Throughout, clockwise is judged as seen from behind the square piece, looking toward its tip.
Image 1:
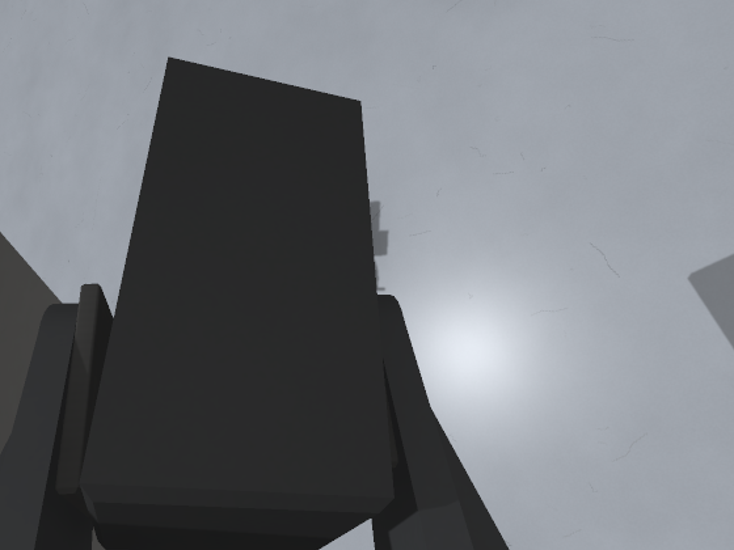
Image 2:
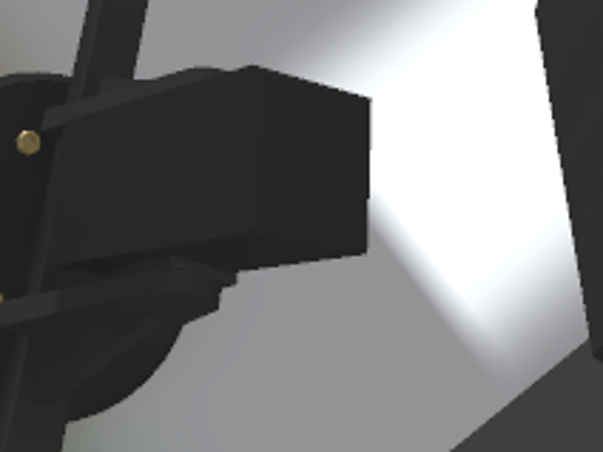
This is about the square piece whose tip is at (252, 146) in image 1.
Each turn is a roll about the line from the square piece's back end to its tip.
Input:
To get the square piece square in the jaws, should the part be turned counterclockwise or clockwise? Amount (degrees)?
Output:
8.7° counterclockwise
